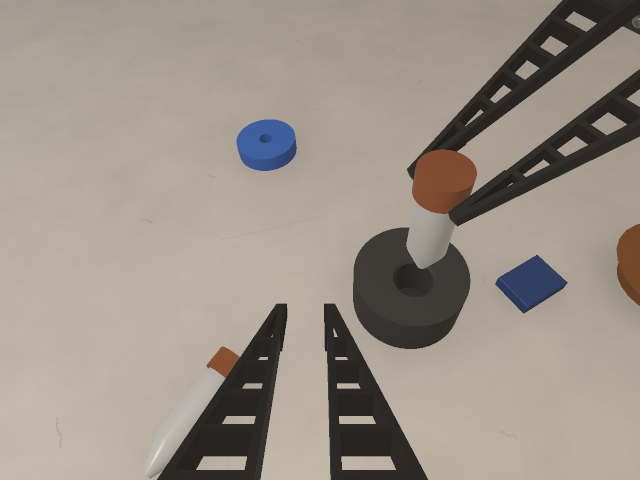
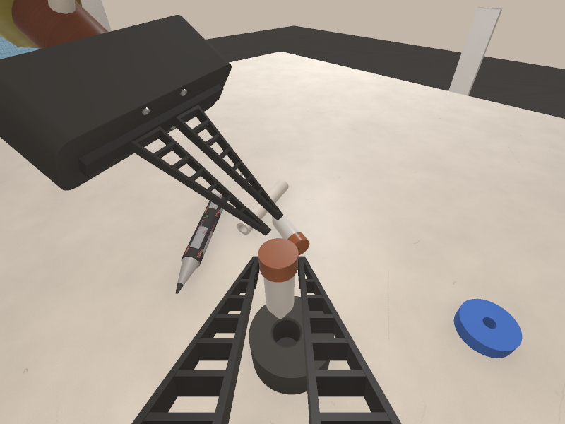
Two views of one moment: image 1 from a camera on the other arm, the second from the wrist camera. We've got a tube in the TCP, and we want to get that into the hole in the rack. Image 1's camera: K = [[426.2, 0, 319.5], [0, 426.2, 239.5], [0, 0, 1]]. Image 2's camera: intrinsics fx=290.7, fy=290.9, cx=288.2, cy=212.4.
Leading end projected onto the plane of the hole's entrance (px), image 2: (280, 330)
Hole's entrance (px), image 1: (414, 278)
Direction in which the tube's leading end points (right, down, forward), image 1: [0.06, 0.58, 0.81]
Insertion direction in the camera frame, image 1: [0.06, 0.58, 0.81]
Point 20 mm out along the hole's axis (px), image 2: (286, 316)
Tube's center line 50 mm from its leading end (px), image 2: (278, 267)
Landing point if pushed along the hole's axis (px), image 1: (416, 285)
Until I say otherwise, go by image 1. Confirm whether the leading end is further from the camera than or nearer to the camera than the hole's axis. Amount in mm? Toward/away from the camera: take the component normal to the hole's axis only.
Nearer, 3.6 mm
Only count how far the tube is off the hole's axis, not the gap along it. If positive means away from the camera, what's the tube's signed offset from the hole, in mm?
-3.6 mm
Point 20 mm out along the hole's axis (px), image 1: (419, 256)
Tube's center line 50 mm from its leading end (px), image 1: (440, 192)
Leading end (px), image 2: (280, 315)
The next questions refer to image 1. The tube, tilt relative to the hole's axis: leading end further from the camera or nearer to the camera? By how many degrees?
0°
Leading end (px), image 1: (421, 265)
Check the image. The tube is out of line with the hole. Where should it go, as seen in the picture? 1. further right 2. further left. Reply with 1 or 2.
2
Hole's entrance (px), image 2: (286, 331)
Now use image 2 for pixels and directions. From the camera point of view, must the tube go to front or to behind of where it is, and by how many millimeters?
To front, 1.5 mm
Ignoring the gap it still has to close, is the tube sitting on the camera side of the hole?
No
